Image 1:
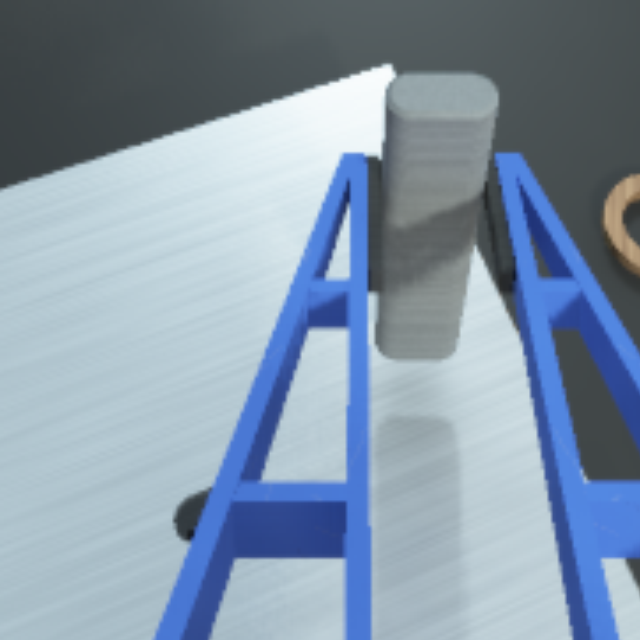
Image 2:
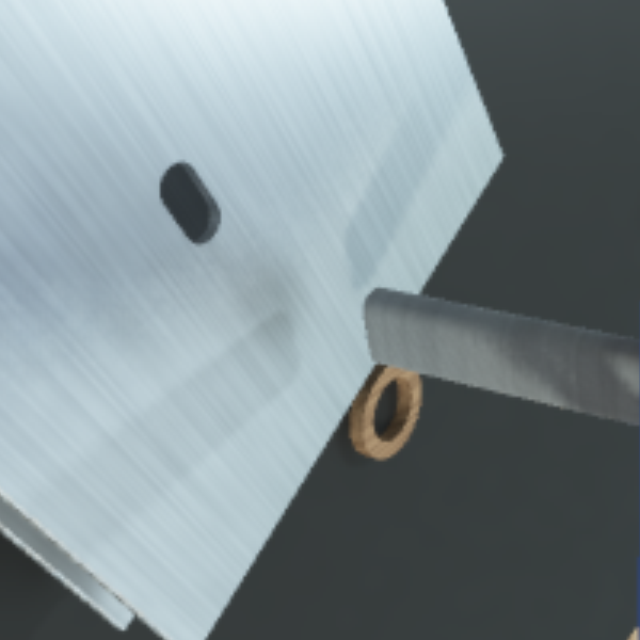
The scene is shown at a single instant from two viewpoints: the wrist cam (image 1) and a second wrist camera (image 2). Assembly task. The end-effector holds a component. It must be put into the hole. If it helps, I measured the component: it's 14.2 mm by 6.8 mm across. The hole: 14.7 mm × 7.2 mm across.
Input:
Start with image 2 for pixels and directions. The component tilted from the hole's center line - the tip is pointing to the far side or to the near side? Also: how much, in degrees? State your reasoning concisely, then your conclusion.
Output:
If it were straight, the component would be seen about 55° from end-on
It's seen about 56° from end-on
Its back end leans 56 - 55 = 1° to the far side, so its tip points to the near side
Final answer: 1° to the near side

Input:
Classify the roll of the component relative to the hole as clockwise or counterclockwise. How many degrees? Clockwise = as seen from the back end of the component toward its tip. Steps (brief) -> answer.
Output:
Across its tip, its midline runs from x=370, y=293 to x=380, y=354
Matched to the hole, that would run from x=362, y=301 to x=387, y=345
So it's rolled about 21° clockwise
Final answer: 21° clockwise

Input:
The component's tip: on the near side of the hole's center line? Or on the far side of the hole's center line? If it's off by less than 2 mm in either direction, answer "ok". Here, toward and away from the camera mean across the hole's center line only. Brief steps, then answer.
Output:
Image 2: tip at x=375, y=324, hole at x=191, y=203
Image 1: tip at x=416, y=341, hole at x=218, y=509
Let g be the gap along the axis, d the offset away from image 2's camera, and s the offset downward in image 2
s ≈ 12.8 mm
In image 2 it looks 34.0 mm out along the axis: 0.7 g + 0.71 d - 0.04 s = 34.0
In image 1 it looks 39.5 mm across the axis (right is positive): 0.86 d + 0.5 s = 39.5
Solving: g = 10.3 mm, d = 38.5 mm
Final answer: Far side

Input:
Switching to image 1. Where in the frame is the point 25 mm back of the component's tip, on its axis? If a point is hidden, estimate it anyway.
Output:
x=423, y=276

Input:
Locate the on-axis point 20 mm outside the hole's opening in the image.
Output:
x=206, y=470

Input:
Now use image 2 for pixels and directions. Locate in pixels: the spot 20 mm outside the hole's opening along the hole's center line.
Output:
x=295, y=222

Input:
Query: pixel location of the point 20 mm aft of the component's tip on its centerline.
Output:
x=473, y=346

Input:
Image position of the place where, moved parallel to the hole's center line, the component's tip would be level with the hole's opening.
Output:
x=327, y=313

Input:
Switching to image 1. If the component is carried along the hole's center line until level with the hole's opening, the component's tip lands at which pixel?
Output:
x=414, y=365
